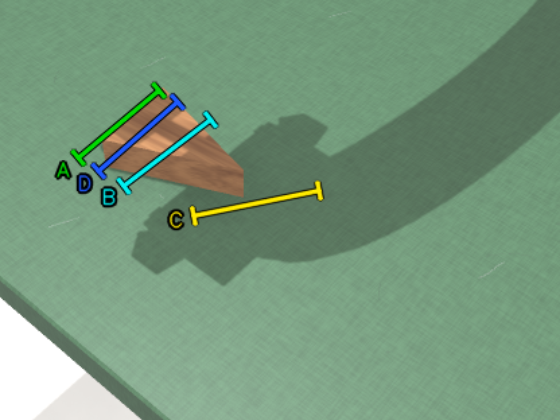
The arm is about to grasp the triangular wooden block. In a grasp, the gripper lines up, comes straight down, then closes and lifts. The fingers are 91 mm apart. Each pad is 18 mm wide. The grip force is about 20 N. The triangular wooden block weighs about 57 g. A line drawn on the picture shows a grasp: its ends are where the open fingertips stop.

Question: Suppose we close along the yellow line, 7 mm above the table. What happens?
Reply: The fingers miss it, and close on air.
